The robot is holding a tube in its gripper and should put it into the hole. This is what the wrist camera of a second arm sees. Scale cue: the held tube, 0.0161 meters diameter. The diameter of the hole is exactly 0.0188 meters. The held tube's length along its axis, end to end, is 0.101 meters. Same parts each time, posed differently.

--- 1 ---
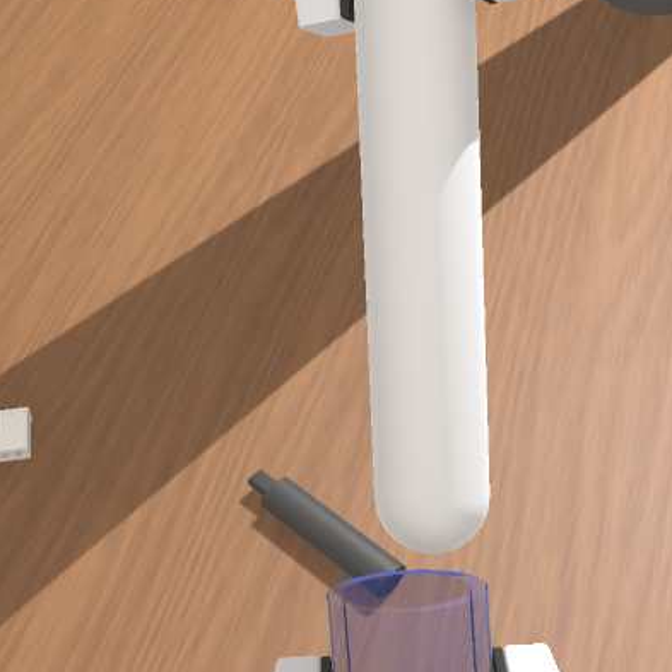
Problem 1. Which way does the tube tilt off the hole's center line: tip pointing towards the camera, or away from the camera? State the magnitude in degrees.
1 degree towards
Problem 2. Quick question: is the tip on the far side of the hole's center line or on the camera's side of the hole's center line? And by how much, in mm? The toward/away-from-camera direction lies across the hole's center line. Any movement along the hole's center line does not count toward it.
3 mm to the camera's side
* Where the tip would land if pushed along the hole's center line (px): (436, 593)

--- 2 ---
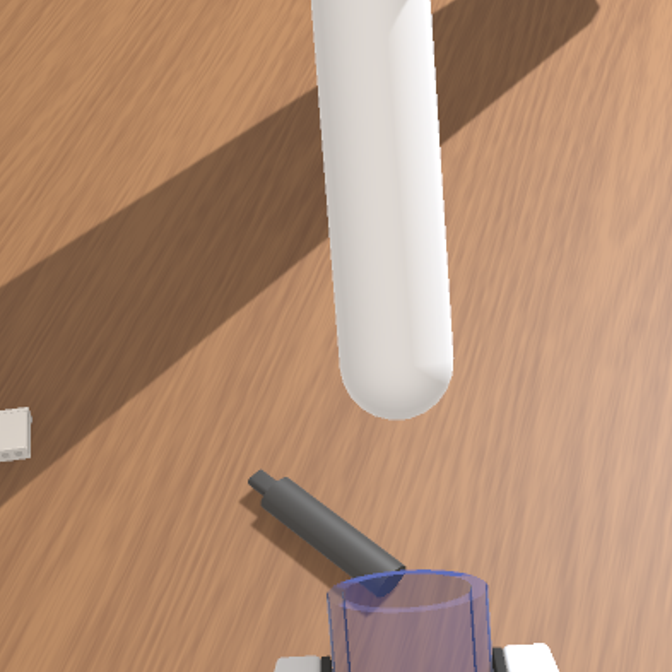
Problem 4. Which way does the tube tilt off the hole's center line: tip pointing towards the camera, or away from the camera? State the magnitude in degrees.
0 degrees
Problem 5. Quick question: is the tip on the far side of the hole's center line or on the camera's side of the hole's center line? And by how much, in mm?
1 mm to the far side
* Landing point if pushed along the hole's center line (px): (412, 587)

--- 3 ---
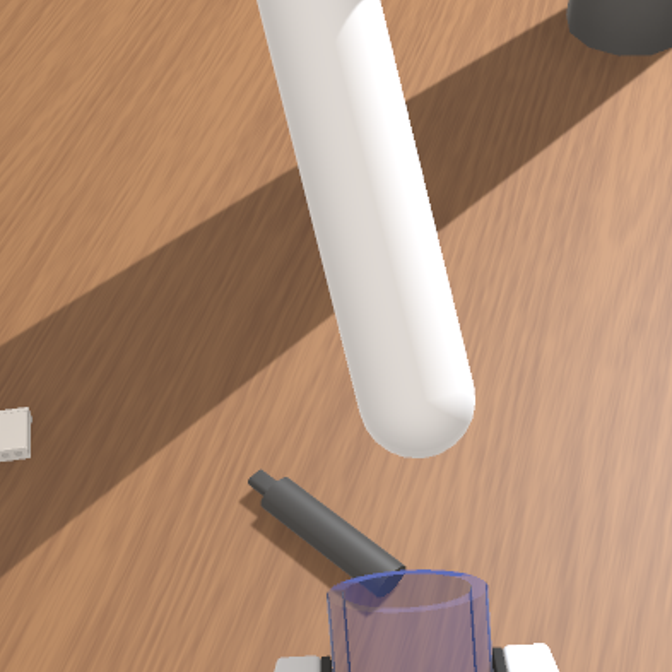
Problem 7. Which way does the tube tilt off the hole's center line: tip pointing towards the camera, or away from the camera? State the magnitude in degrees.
3 degrees towards
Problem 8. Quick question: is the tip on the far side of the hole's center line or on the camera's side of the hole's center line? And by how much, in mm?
4 mm to the camera's side
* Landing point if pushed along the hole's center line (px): (439, 595)

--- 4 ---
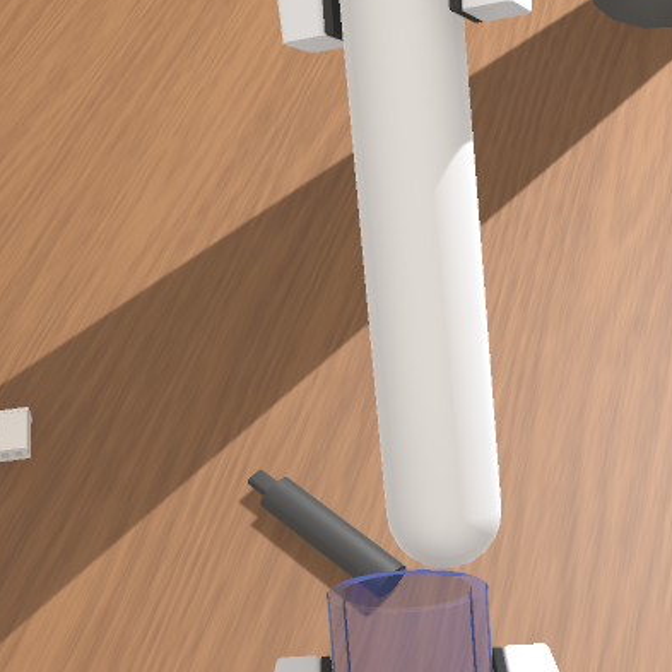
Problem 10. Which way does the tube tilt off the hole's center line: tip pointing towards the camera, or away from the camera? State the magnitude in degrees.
0 degrees
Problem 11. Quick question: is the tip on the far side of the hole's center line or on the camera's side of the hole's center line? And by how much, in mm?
2 mm to the camera's side
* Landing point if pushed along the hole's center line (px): (449, 590)

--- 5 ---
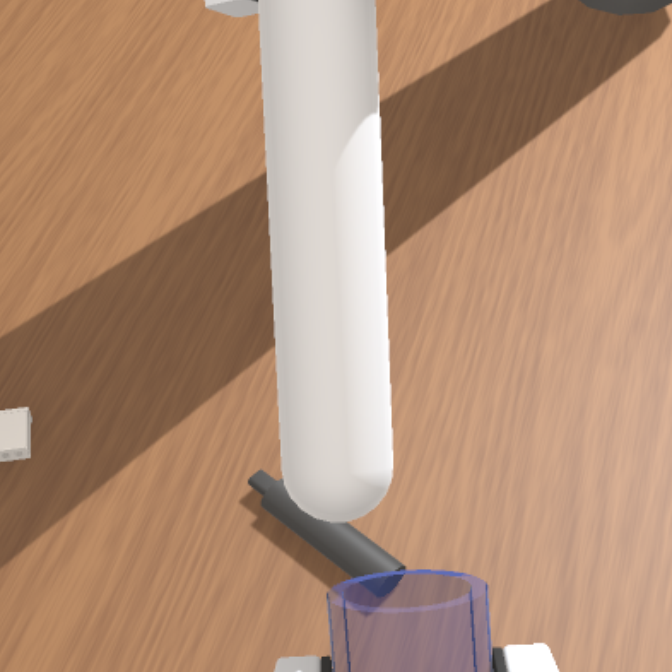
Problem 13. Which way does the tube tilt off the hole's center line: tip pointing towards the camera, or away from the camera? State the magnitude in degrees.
1 degree towards
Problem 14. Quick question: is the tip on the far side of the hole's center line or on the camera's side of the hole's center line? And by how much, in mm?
0 mm
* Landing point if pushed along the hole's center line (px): (345, 593)

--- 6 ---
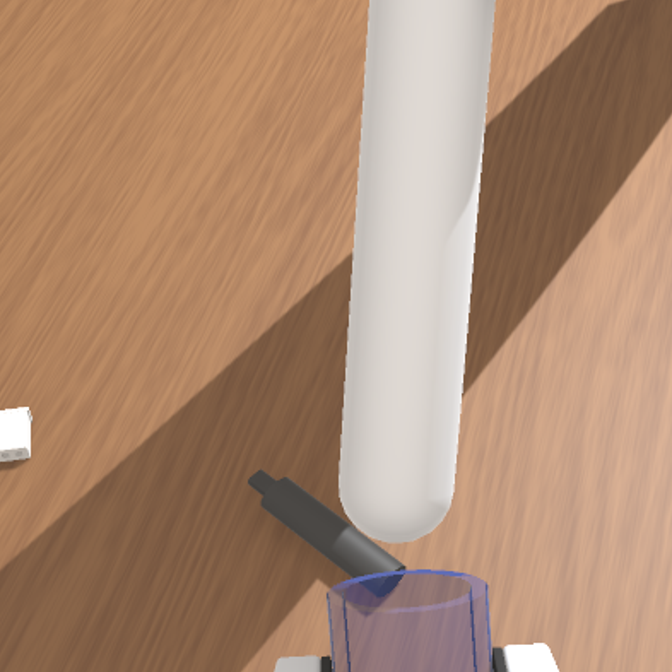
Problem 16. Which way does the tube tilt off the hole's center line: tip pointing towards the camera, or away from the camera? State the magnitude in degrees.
3 degrees away
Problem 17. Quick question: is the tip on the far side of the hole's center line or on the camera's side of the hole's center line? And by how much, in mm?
4 mm to the camera's side
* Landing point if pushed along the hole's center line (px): (396, 597)

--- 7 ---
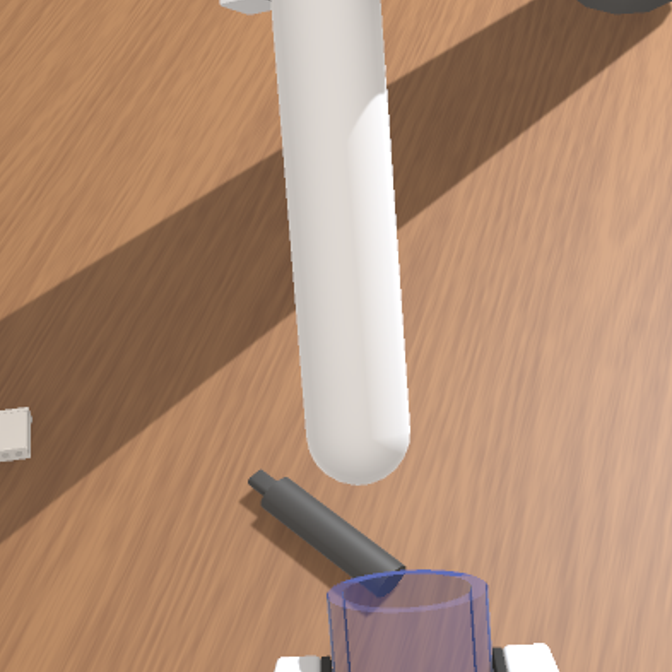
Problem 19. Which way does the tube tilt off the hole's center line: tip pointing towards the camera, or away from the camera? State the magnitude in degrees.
0 degrees
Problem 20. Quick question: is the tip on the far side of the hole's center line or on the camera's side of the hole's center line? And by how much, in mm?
14 mm to the far side
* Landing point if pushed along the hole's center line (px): (368, 568)

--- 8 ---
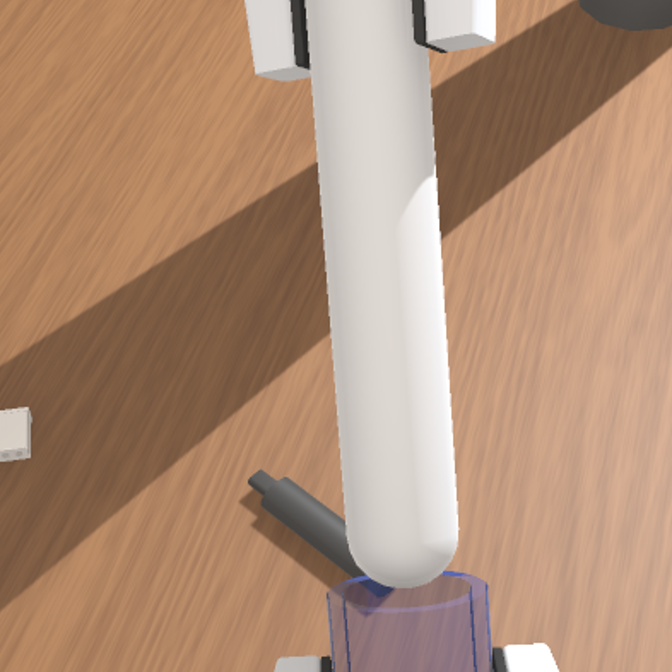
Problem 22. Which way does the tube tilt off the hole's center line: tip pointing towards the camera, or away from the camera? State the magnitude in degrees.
0 degrees
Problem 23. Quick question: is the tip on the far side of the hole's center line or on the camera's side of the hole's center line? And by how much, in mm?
0 mm
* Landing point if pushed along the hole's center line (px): (406, 589)
